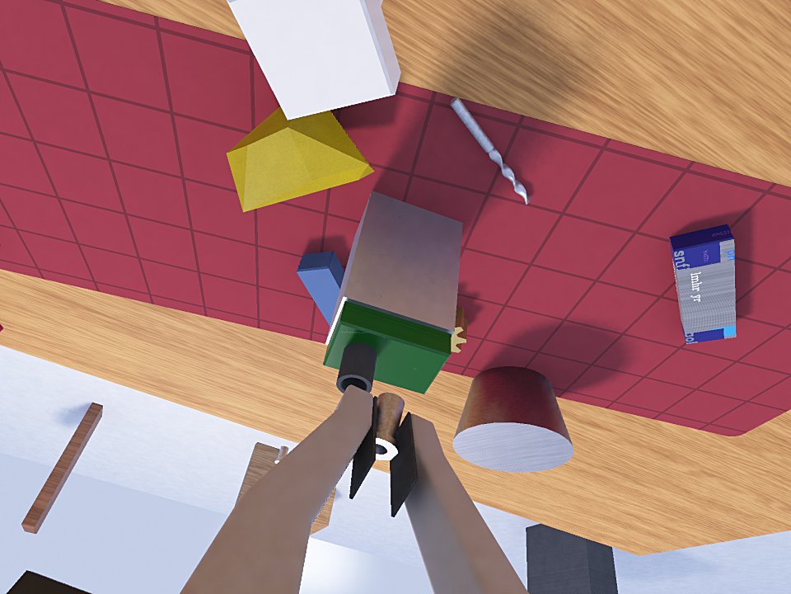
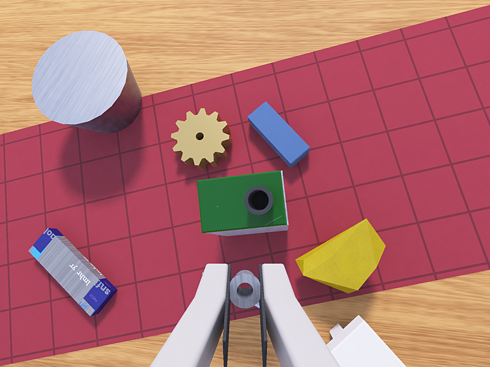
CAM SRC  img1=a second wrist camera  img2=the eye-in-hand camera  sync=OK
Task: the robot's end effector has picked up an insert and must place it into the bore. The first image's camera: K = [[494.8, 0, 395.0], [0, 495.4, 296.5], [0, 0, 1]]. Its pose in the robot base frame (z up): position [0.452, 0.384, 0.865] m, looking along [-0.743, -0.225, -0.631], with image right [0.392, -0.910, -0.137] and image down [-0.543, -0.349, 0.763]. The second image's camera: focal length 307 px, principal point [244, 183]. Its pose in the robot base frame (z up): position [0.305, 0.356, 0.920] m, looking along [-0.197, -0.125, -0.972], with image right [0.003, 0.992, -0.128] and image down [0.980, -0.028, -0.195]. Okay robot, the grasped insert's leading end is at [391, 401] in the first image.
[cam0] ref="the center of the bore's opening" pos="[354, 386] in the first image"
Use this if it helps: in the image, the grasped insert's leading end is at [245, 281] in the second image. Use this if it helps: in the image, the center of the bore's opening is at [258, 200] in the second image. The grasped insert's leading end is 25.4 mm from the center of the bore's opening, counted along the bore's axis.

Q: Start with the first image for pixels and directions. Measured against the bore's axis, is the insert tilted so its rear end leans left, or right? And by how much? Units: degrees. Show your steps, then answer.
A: Tip at [391, 401]
10 mm back along its center line: [383, 428]
If it were straight, that would be at [387, 429]
The difference has a component of 4.2 px left
At about 3.34 px/mm, that's 4.2 / 3.34 = 1.3 mm
Its rear end leans asin(1.3 / 10) = 7° that way, so its tip points right
So: Left, 7°
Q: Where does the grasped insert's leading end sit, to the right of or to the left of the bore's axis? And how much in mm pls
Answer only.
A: Right, 13.6 mm
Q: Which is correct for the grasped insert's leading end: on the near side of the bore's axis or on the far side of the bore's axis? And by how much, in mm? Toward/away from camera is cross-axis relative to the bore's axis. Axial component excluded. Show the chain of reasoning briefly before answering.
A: Tip at [391, 401], bore at [354, 386]
Gap along the axis ≈ 25.4 mm
Pushed straight in, it lands at [398, 341]
Its miss has a component of 51.2 px to the near side
Scale that way ≈ 1.71 px/mm
Offset = 51.2 / 1.71 = 29.9 mm
So: Near side, 29.9 mm
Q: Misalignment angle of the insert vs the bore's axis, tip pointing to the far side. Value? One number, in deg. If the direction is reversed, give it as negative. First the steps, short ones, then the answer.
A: Tip at [391, 401]
10 mm back along its center line: [383, 428]
If it were straight, that would be at [387, 429]
The difference has a component of 0.3 px to the far side
At about 1.84 px/mm, that's 0.3 / 1.84 = 0.2 mm
Its rear end leans asin(0.2 / 10) = 1° that way, so its tip points to the near side
So: -1
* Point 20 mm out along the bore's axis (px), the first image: [345, 430]
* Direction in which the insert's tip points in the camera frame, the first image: [0.22, -0.66, 0.72]
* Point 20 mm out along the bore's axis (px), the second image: [255, 200]
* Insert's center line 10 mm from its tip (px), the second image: [245, 286]
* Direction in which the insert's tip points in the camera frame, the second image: [0.00, 0.11, 0.99]
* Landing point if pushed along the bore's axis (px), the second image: [250, 267]
